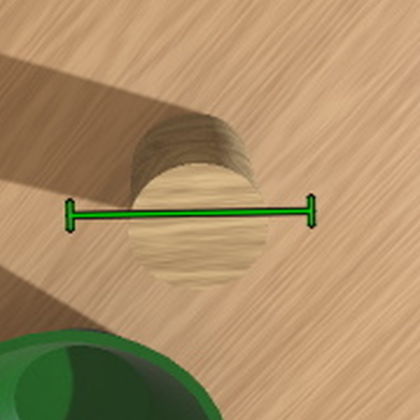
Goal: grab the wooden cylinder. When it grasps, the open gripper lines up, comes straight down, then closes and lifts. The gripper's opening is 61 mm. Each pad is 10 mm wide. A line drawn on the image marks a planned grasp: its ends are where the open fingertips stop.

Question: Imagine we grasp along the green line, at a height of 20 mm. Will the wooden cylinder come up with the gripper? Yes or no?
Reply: Yes
